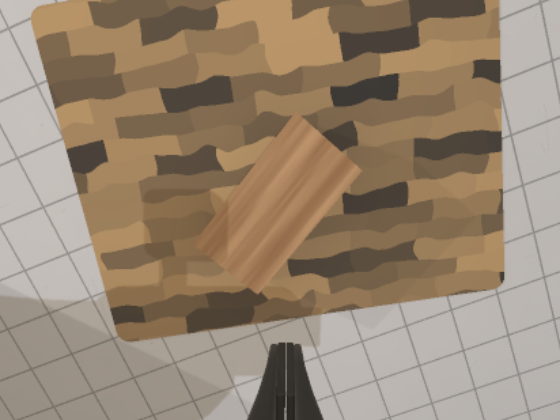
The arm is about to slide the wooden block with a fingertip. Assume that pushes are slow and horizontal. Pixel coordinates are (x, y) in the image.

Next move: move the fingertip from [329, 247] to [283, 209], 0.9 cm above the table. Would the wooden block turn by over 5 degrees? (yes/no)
no
